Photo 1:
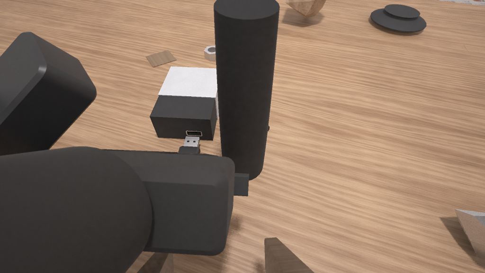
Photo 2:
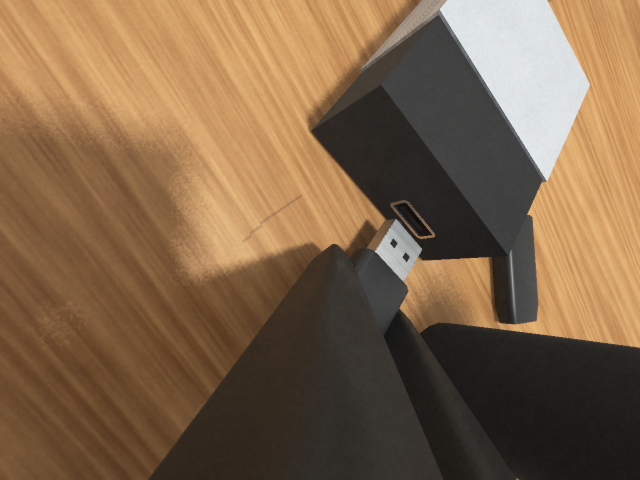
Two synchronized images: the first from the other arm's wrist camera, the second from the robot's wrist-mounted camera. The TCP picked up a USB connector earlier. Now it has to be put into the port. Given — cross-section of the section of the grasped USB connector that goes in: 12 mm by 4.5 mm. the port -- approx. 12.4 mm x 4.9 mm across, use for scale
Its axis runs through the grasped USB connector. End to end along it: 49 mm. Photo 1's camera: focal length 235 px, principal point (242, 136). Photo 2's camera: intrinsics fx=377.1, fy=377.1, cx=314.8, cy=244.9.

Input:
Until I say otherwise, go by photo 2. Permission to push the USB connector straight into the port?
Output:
Yes. It's lined up and straight, so push it straight in.
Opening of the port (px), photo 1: (194, 133)
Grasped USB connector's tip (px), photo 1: (192, 138)
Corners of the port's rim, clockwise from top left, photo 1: (186, 131), (200, 132), (201, 135), (187, 134)
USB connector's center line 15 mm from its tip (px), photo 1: (189, 151)
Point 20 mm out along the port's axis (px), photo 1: (189, 151)
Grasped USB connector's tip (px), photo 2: (403, 234)
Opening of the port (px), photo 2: (412, 220)
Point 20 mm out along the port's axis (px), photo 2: (377, 278)
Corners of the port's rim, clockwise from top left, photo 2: (392, 205), (405, 202), (432, 234), (418, 236)
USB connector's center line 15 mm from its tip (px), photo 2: (376, 279)
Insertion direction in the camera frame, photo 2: [0.54, -0.74, 0.39]
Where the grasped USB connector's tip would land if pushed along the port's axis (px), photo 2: (412, 220)
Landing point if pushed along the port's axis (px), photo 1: (194, 133)
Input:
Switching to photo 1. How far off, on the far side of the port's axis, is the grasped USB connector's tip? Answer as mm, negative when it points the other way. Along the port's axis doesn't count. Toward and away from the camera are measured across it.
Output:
0.0
